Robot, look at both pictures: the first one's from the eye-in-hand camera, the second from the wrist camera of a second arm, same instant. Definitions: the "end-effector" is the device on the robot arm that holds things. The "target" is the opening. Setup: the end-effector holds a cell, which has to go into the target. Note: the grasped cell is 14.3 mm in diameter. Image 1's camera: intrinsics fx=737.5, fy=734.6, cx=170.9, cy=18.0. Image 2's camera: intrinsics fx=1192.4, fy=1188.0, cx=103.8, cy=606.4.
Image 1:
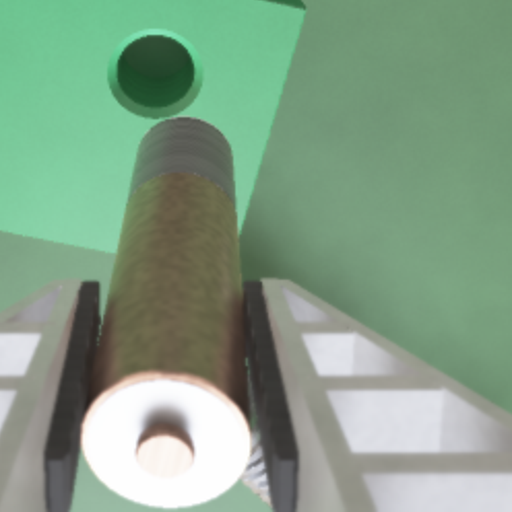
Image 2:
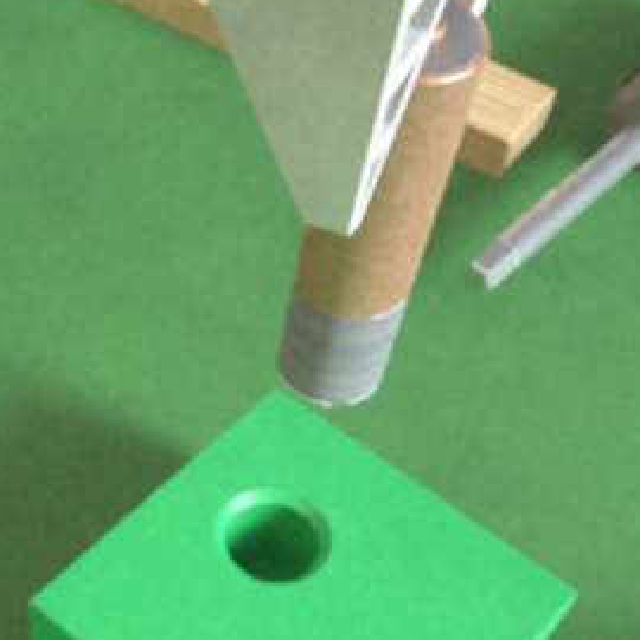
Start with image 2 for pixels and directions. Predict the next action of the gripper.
Swing the cell's rear end 3° away from the viewer, pivoting on its tip. Move the cell 1.4 mm to the left and 4.8 mm toward the viewer. Then push it straight in.
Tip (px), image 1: (184, 159)
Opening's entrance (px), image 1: (155, 74)
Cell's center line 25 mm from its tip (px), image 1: (177, 261)
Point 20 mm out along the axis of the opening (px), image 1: (152, 117)
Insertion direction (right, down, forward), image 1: [0.00, -0.28, 0.96]
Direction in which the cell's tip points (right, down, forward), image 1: [0.05, -0.29, 0.96]
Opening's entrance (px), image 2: (273, 535)
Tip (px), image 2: (328, 365)
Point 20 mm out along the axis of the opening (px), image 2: (293, 456)
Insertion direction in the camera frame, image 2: [-0.03, 0.52, 0.86]
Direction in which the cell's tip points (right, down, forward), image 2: [-0.01, 0.48, 0.88]
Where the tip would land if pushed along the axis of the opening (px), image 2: (288, 513)
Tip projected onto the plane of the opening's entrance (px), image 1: (181, 75)
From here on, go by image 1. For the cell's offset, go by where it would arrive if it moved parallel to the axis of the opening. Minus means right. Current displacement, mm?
-5.0 mm
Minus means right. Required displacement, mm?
5.0 mm
